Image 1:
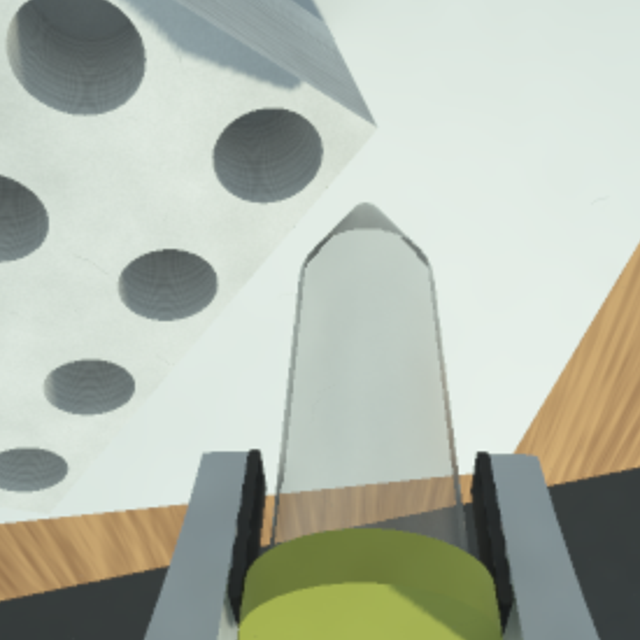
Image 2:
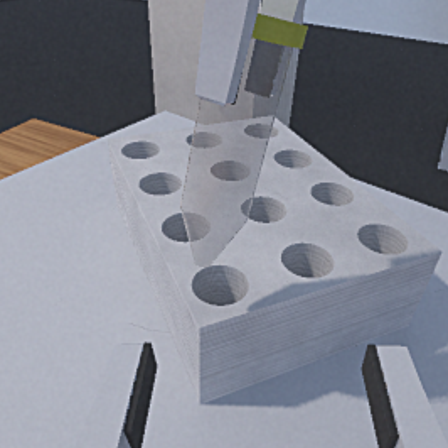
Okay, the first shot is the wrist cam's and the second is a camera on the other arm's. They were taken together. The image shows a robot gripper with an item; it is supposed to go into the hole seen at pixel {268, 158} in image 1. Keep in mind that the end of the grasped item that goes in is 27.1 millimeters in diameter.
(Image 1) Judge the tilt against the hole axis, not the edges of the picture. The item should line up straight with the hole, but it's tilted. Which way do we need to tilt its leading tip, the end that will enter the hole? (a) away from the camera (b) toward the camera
b
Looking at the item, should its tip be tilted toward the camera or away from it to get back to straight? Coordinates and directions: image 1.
toward
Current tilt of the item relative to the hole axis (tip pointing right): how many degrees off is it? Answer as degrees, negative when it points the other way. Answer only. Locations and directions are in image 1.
+13
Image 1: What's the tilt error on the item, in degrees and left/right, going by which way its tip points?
13° right
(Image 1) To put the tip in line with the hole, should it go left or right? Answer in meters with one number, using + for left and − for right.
+0.0176
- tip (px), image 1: (365, 215)
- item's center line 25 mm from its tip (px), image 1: (366, 285)
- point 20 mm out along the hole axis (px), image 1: (281, 205)
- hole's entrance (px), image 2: (220, 284)
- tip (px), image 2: (202, 263)
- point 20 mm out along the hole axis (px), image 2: (221, 253)
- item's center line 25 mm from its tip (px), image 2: (214, 209)
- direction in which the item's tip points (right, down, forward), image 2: [-0.22, 0.86, 0.46]
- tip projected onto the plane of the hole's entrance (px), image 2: (202, 308)
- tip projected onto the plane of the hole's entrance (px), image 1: (338, 148)
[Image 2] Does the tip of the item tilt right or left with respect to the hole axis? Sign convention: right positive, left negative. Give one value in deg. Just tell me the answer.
-11
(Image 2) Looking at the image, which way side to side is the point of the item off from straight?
Left
